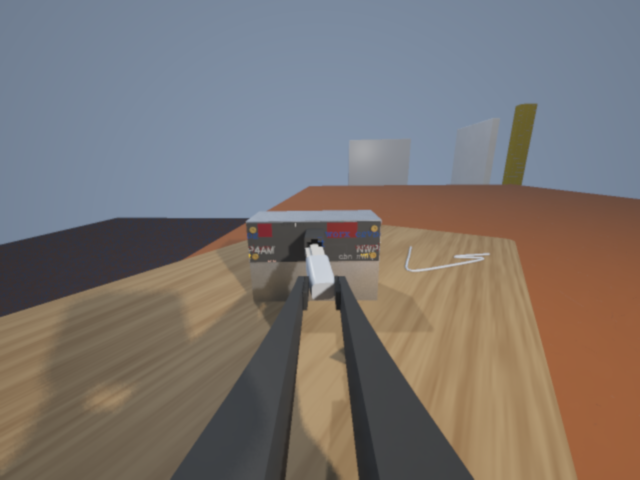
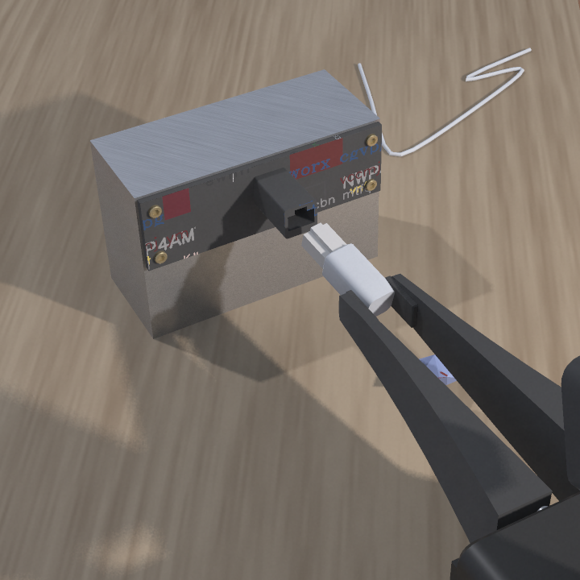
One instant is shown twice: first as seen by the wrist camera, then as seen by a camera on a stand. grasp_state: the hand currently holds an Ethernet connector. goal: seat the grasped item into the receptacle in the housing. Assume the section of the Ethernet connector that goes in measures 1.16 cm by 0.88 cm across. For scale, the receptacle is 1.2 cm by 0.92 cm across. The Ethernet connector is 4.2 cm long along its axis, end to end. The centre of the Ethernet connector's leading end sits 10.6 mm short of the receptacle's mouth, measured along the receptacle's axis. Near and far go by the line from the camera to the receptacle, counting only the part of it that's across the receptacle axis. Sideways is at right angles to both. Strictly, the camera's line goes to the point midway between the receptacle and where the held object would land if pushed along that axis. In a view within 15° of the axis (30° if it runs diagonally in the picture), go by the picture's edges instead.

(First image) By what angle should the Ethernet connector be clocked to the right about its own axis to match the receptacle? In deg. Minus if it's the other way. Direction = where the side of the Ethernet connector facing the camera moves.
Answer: -1
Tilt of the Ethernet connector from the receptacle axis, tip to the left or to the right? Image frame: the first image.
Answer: Left
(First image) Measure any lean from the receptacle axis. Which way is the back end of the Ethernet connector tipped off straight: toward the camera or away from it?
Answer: The back end is tipped away from the camera.
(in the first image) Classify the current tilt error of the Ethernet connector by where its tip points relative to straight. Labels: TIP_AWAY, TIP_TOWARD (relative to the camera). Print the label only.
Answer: TIP_TOWARD
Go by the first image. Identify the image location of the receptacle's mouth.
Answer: (314, 246)
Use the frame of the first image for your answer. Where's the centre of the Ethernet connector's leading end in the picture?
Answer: (313, 251)
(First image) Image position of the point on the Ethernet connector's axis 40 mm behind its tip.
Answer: (322, 289)
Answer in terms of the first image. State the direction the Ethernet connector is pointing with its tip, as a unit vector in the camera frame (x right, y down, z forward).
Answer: [-0.15, -0.49, 0.86]
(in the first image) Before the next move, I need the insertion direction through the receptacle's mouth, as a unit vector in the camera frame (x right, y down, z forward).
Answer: [0.00, -0.28, 0.96]
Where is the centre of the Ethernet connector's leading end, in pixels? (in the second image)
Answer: (313, 233)
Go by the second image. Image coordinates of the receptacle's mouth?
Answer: (301, 219)
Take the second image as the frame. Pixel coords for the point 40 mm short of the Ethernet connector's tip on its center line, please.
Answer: (377, 302)
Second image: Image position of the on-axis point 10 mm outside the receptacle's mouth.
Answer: (313, 233)
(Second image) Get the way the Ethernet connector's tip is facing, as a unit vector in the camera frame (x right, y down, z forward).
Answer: [-0.59, -0.67, 0.45]
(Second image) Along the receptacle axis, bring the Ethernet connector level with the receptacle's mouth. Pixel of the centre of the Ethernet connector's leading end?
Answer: (300, 220)
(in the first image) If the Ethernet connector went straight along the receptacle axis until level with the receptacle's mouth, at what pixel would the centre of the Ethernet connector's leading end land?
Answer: (314, 246)
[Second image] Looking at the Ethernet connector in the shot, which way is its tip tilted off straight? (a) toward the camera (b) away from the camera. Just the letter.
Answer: a
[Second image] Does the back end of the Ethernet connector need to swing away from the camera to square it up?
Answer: No
